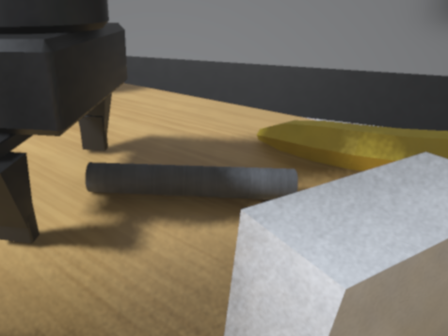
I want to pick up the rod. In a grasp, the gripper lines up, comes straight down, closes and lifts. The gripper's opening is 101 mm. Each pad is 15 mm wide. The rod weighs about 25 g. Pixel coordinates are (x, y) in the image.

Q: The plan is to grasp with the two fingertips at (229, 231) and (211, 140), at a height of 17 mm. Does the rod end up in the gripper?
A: No.
